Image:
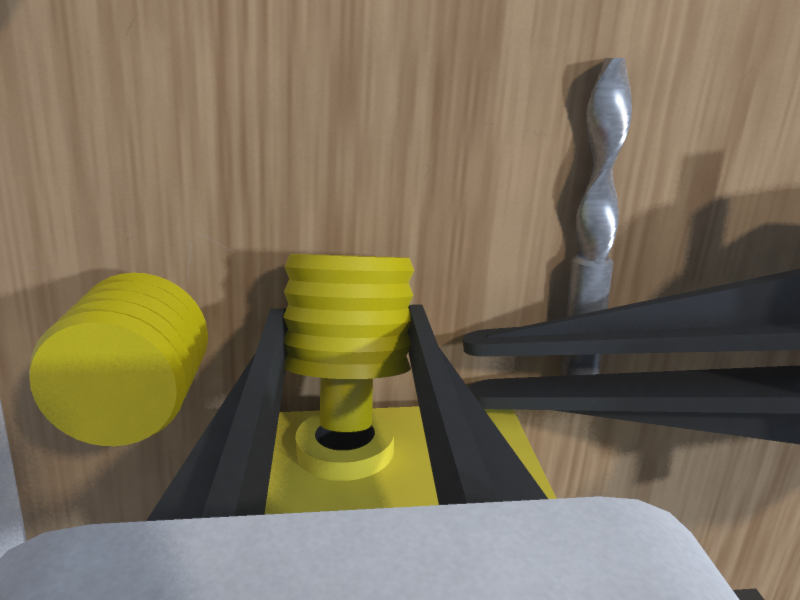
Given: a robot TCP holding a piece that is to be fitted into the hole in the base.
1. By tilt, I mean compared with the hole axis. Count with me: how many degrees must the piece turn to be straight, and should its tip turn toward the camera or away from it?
17 degrees, away from the camera.
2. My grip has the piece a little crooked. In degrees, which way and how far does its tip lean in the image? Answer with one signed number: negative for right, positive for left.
3°
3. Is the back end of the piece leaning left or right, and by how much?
Right, 3°
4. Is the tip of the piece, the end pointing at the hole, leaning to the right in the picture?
No
